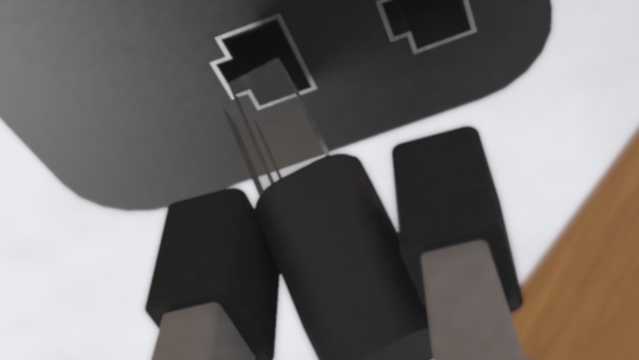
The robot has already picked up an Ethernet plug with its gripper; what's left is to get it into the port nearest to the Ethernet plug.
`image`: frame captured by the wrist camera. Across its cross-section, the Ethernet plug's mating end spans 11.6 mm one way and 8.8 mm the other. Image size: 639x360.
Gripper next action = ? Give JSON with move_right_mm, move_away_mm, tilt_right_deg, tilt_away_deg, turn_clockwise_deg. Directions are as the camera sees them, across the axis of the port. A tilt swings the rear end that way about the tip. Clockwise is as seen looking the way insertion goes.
{"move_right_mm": 0.5, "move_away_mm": -0.8, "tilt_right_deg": -14, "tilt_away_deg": -11, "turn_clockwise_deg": 0}
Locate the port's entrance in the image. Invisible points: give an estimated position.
(268, 64)
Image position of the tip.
(268, 93)
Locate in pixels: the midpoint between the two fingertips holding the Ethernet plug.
(333, 204)
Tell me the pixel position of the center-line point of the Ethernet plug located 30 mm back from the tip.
(367, 310)
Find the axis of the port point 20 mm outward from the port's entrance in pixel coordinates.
(285, 183)
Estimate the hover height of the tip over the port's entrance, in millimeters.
4.4 mm
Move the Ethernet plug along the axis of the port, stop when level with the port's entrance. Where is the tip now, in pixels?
(264, 69)
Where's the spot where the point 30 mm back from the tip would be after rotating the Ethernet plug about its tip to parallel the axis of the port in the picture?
(297, 302)
